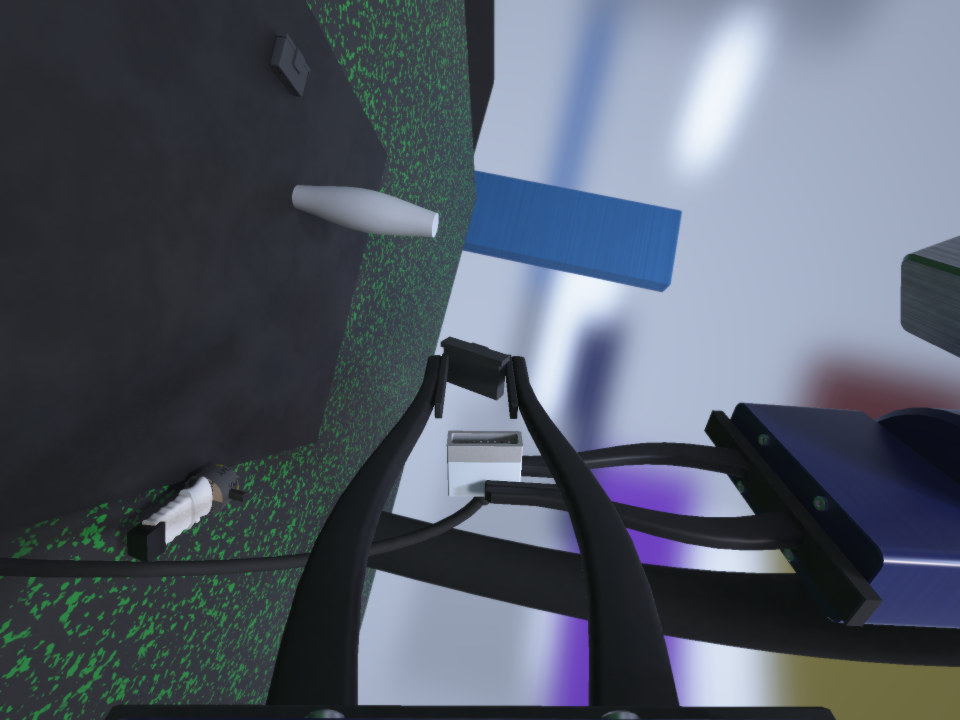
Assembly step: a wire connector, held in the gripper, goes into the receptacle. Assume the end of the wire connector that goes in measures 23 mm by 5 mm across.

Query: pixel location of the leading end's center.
(472, 387)
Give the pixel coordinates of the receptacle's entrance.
(484, 438)
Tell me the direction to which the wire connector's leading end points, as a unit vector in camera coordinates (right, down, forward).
[-0.05, 0.88, 0.47]
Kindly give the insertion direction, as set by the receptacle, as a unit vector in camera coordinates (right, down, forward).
[-0.01, 0.88, 0.47]
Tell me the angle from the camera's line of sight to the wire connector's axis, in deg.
58 degrees
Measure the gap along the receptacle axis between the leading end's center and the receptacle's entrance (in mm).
15.4 mm
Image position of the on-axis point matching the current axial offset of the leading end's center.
(485, 402)
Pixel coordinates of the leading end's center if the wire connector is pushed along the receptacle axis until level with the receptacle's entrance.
(472, 422)
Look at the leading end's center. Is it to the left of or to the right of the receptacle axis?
left
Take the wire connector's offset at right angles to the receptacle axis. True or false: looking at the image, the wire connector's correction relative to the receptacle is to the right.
True
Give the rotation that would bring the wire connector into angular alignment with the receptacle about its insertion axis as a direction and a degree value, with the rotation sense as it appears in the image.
anticlockwise 32 deg
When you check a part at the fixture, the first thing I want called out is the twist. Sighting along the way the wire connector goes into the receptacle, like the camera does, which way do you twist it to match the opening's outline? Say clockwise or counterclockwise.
counterclockwise
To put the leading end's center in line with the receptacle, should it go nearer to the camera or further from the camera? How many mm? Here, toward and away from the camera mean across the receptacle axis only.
nearer, 9.1 mm
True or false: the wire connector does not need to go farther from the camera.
True
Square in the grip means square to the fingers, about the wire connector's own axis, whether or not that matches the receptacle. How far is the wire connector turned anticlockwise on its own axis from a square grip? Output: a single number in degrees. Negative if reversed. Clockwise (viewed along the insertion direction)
-32
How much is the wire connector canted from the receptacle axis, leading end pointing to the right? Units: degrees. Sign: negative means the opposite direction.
-2
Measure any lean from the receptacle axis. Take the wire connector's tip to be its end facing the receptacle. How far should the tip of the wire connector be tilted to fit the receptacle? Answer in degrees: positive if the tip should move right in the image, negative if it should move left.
+2°
